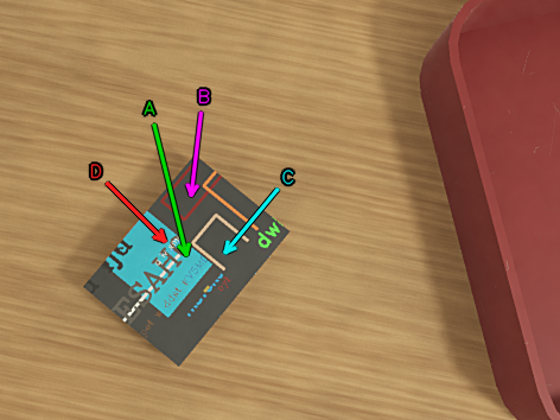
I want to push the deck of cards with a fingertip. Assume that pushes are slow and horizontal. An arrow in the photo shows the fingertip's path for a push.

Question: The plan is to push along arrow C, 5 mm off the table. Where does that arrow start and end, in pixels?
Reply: From [277, 189] to [225, 252]

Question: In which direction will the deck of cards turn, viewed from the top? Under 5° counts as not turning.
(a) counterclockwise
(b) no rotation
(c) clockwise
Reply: c
